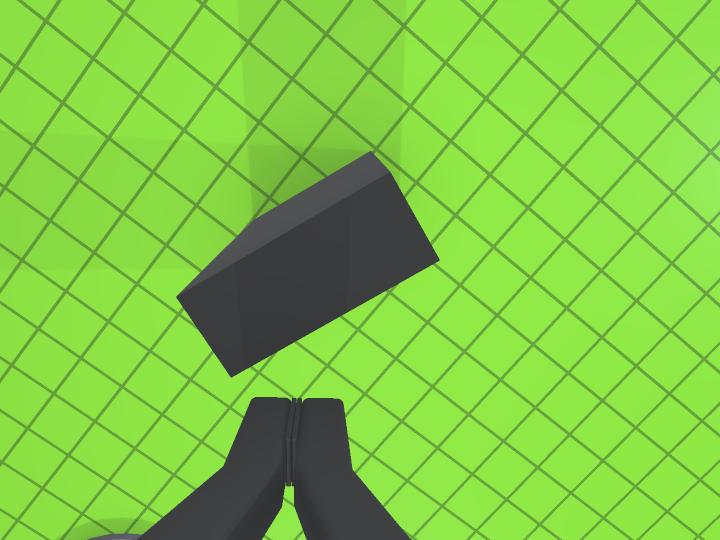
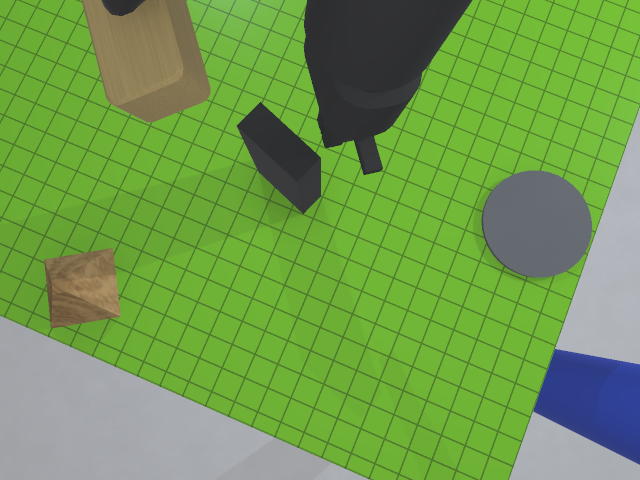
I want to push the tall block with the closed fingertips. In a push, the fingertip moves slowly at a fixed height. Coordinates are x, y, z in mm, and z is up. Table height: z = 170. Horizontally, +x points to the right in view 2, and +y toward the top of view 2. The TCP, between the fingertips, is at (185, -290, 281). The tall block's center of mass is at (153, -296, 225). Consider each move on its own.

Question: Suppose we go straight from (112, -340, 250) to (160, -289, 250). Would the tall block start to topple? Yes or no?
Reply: Yes

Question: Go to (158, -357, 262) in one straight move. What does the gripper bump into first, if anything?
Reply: The tall block
